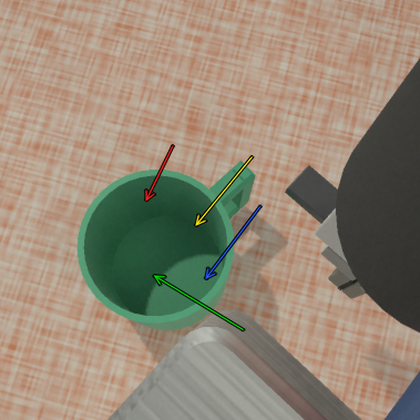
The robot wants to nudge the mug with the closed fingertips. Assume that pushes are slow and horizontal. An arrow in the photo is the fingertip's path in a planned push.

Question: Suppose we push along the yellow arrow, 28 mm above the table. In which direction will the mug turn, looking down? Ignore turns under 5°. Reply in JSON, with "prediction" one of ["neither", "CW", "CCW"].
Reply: {"prediction": "neither"}
